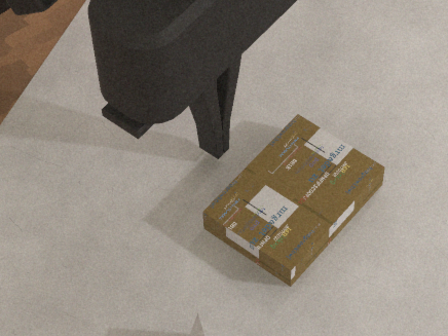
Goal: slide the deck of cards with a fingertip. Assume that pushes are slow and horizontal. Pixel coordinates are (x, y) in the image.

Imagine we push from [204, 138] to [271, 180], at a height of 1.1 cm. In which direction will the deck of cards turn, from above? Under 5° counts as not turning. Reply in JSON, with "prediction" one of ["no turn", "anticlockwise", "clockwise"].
{"prediction": "no turn"}
